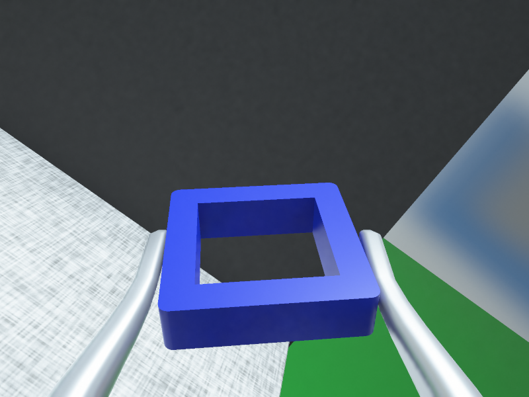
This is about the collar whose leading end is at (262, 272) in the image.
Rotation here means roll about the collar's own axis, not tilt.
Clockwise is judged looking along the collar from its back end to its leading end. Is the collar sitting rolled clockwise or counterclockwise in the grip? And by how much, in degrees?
5 degrees counterclockwise
